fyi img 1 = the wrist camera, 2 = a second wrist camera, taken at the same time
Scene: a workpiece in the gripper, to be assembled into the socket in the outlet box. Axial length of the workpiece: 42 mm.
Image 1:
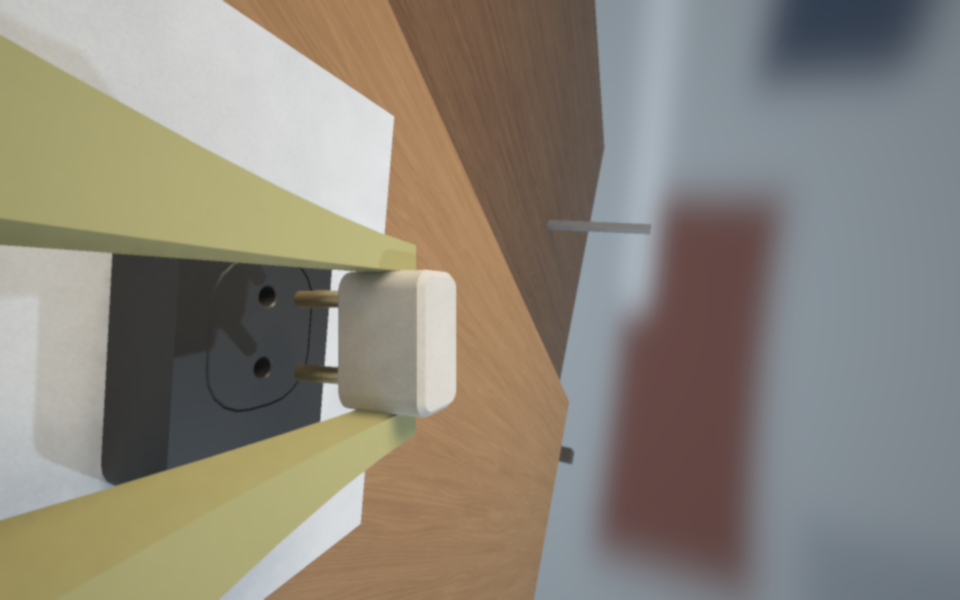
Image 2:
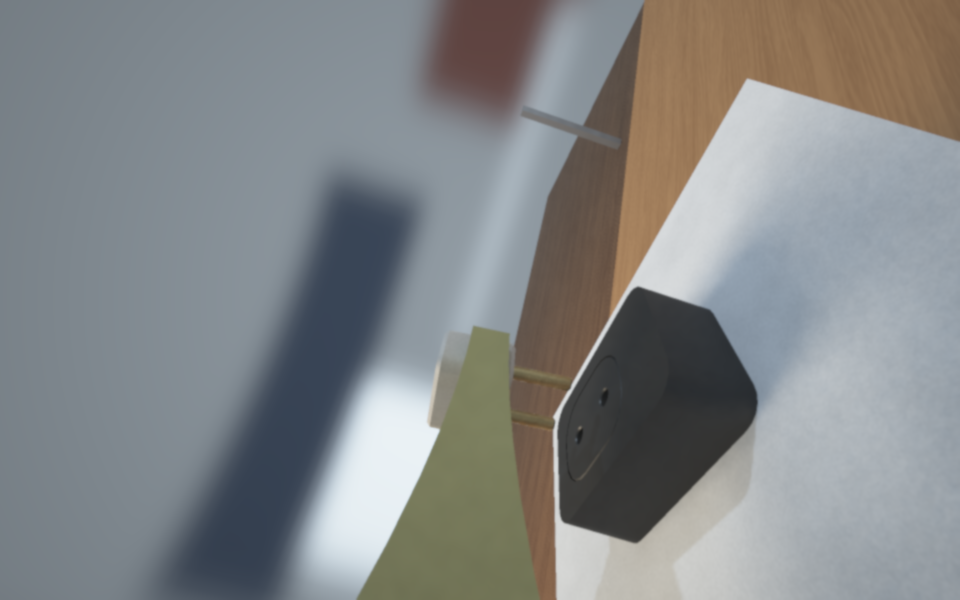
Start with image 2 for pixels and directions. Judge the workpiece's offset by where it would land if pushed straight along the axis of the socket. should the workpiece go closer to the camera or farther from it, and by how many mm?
closer to the camera, 1.3 mm
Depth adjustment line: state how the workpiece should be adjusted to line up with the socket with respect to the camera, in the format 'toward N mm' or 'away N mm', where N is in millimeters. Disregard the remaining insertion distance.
toward 1.3 mm
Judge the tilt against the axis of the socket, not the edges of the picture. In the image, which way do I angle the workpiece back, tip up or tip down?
Tip down
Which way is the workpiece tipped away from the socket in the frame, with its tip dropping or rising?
rising
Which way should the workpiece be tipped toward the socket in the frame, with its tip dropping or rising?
dropping
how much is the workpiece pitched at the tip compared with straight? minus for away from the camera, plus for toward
+3.5°
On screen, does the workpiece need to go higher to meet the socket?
No
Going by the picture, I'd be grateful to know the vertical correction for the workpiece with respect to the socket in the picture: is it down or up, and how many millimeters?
Down, 0.9 mm
